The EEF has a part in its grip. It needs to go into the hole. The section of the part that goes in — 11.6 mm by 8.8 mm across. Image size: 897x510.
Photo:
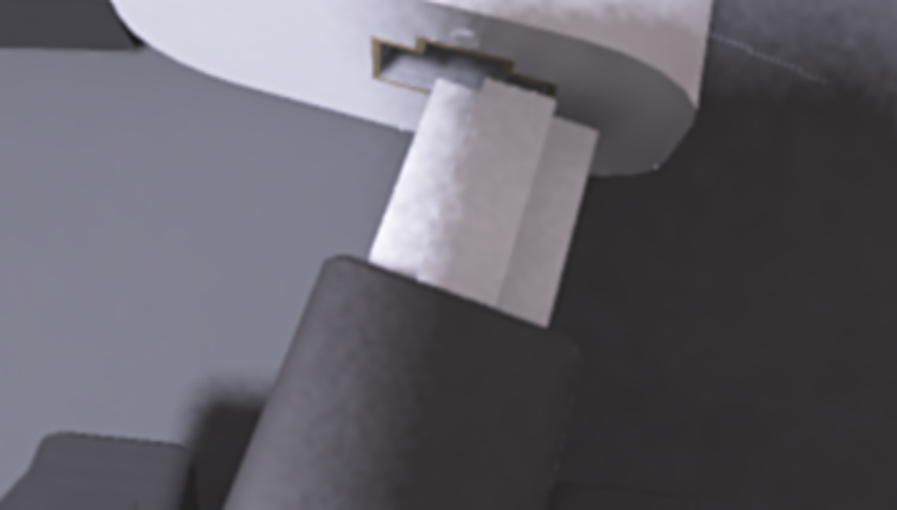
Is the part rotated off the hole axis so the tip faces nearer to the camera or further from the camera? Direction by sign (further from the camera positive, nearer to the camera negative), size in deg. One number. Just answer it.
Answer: 8
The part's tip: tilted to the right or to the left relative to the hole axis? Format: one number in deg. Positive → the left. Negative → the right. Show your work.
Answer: Tip at [512, 123]
20 mm back along its center line: [422, 403]
If it were straight, that would be at [443, 419]
The difference has a component of 24.6 px to the left
At about 16.28 px/mm, that's 24.6 / 16.28 = 1.5 mm
Its back end leans asin(1.5 / 20) = 4° that way, so its tip points to the right
Answer: -4
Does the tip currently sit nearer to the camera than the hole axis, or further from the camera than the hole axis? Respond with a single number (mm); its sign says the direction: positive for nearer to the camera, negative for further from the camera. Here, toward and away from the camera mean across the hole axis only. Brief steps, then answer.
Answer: Tip at [512, 123], hole at [460, 81]
Gap along the axis ≈ 2.4 mm
Pushed straight in, it lands at [519, 92]
Its miss has a component of 4.5 px nearer to the camera
Scale that way ≈ 4.81 px/mm
Offset = 4.5 / 4.81 = 0.9 mm
Answer: 0.9
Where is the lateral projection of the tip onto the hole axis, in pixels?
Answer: [452, 111]
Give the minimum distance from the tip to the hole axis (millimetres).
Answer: 4.5 mm
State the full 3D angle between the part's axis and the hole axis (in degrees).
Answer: 9°
